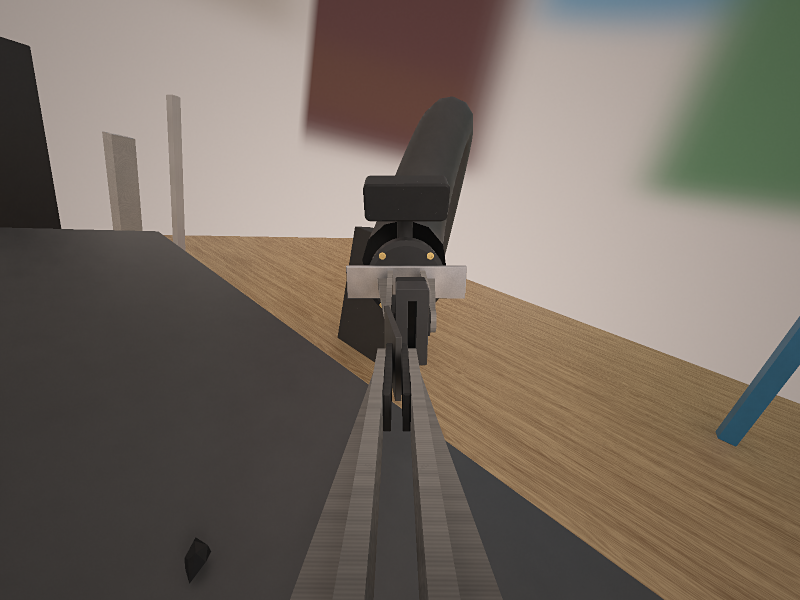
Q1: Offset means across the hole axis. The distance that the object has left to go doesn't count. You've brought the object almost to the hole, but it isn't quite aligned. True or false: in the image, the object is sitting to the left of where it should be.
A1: True
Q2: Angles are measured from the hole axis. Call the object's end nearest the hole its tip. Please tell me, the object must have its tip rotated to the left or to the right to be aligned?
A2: To the right.
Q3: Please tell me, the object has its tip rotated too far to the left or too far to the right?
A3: Too far to the left.
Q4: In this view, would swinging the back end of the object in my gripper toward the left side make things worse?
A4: No
